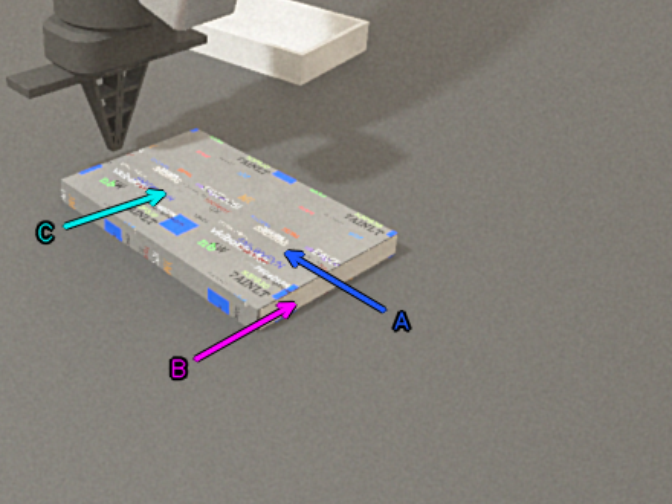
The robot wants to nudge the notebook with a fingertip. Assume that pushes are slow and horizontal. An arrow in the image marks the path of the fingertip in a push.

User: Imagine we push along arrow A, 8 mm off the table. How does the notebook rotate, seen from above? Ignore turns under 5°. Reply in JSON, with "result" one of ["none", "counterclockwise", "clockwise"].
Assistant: {"result": "none"}
